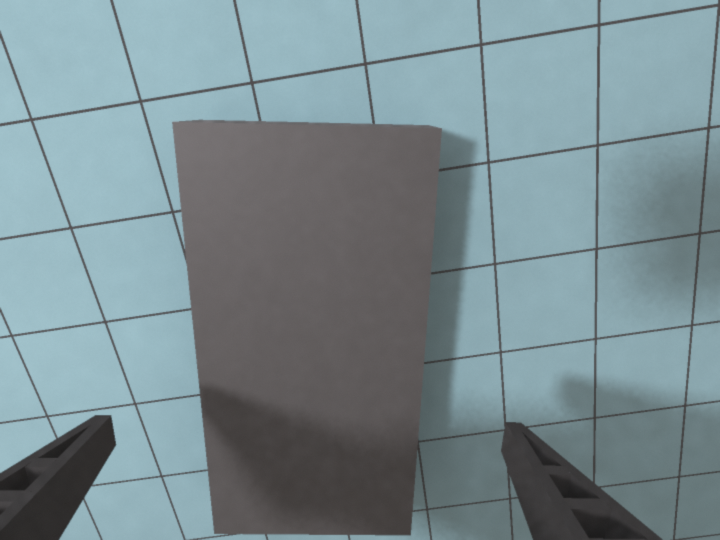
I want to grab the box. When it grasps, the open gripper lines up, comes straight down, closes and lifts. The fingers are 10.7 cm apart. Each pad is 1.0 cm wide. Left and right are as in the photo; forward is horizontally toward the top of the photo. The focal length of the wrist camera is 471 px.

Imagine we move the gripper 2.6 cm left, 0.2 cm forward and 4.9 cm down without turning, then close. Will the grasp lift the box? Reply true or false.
false

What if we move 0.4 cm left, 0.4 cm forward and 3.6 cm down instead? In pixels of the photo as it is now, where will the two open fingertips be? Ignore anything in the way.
(150, 352) and (461, 358)

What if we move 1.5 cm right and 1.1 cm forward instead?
(164, 393) and (564, 400)
